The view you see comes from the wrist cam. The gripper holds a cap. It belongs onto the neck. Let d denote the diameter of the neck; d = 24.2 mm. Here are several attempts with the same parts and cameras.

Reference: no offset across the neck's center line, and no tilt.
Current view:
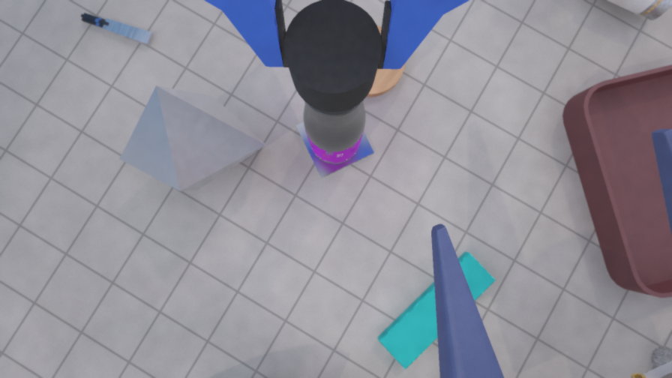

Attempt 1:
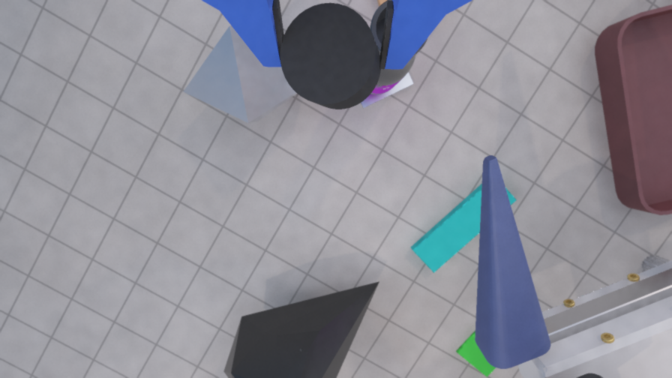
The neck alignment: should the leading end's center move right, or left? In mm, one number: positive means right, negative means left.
+24.8
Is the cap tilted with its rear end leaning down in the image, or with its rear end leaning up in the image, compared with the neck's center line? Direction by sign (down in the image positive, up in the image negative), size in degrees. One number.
-0.2
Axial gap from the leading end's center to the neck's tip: 29.3 mm
